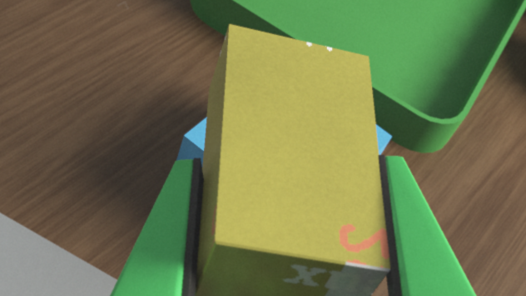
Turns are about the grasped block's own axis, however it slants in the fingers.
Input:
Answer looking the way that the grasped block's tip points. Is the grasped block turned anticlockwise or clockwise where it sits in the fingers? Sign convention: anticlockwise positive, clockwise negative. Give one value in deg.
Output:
-18
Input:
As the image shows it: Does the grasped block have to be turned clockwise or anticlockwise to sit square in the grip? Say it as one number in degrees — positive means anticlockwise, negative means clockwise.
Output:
18
